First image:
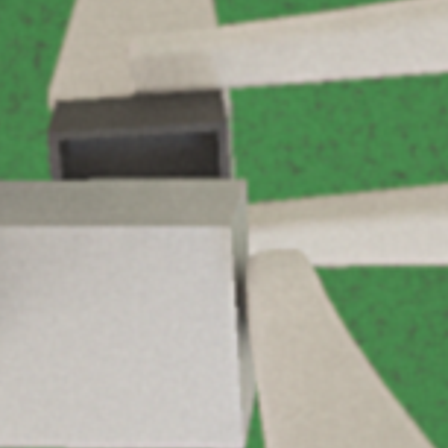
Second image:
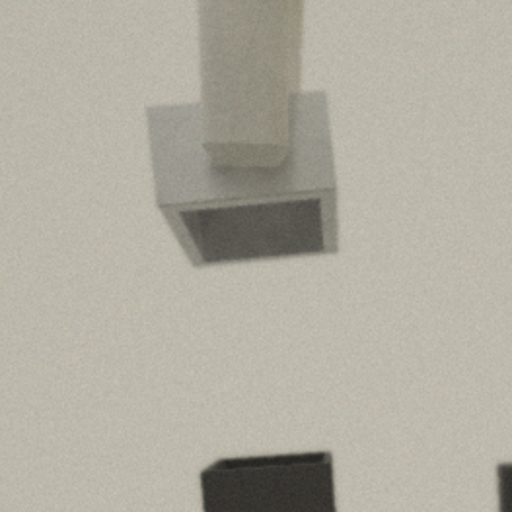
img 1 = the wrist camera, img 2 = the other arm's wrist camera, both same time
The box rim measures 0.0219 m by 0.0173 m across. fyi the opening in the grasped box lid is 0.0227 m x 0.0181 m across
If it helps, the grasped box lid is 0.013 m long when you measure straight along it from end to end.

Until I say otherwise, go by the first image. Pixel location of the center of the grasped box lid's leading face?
(117, 285)
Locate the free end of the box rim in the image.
(142, 195)
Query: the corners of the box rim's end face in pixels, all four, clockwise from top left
(46, 132), (228, 121), (235, 255), (59, 267)
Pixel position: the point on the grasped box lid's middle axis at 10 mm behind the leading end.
(97, 327)
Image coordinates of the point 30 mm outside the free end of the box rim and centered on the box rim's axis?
(139, 283)
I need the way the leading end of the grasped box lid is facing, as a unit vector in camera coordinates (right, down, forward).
[0.09, -0.36, 0.93]
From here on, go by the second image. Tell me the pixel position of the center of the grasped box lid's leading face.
(257, 233)
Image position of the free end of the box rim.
(271, 460)
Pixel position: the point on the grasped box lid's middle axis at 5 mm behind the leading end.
(253, 197)
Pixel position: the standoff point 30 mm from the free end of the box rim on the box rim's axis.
(252, 244)
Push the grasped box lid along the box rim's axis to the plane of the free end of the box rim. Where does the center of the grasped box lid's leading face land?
(276, 458)
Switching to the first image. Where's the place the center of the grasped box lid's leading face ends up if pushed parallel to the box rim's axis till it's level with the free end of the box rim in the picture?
(124, 191)
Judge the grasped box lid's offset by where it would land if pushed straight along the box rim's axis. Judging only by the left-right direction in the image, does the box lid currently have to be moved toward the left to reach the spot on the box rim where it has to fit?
No
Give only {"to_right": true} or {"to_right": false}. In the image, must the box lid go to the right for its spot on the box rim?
{"to_right": true}
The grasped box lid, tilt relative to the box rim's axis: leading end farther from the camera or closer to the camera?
closer
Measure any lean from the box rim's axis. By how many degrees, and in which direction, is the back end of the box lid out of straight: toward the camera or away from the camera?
3°, away from the camera
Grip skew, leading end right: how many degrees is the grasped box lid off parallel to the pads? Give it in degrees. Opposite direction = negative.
+9
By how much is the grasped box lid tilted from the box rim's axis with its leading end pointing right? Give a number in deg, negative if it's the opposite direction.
+9
